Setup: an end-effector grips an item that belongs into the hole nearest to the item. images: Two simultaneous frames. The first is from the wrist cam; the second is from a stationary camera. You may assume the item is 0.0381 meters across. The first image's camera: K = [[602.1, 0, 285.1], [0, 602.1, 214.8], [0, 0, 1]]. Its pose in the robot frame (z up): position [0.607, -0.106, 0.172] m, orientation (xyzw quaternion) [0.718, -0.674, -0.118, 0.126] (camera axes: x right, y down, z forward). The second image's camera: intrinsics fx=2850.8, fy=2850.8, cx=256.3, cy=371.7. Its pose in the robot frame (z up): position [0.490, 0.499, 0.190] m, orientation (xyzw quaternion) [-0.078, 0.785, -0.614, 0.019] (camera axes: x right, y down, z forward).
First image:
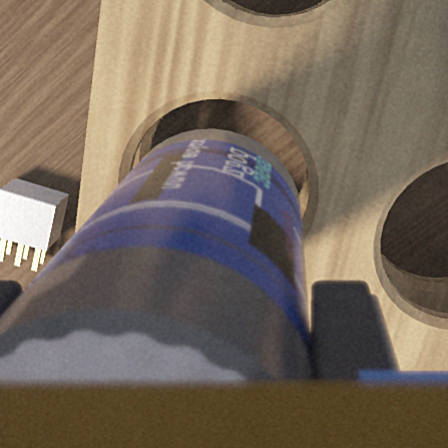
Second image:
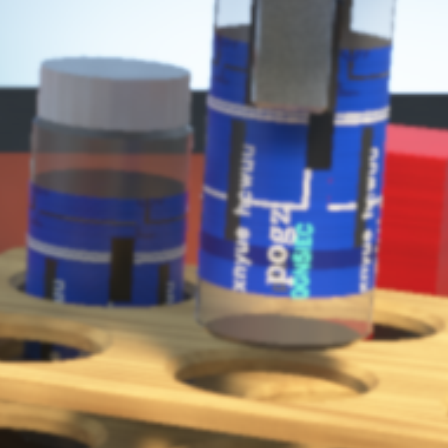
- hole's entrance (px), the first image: (218, 192)
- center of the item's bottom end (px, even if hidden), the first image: (213, 213)
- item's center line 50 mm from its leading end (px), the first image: (173, 332)
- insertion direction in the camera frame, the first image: [0.00, -0.34, 0.94]
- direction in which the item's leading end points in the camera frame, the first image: [0.00, -0.34, 0.94]
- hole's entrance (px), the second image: (271, 374)
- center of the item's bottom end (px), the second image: (282, 332)
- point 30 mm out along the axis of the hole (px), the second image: (281, 238)
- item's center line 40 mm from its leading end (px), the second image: (295, 148)
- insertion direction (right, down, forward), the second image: [-0.06, 0.97, 0.24]
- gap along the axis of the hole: 9.5 mm
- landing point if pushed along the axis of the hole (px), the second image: (279, 374)
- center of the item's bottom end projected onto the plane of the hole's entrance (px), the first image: (218, 199)
